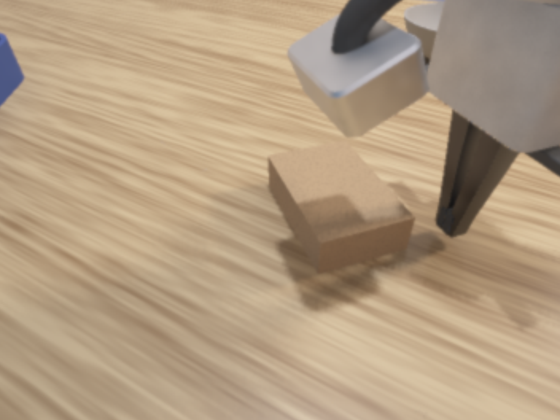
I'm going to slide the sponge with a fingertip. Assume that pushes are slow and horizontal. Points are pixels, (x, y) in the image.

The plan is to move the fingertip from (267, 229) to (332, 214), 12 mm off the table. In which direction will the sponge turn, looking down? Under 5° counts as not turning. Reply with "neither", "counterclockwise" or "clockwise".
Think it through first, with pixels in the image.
In the image, it goes mostly right.
The center of mass is at (333, 199).
The push's line passes below the center of mass.
Pushing right, below the center of mass, turns it counterclockwise.
Answer: counterclockwise
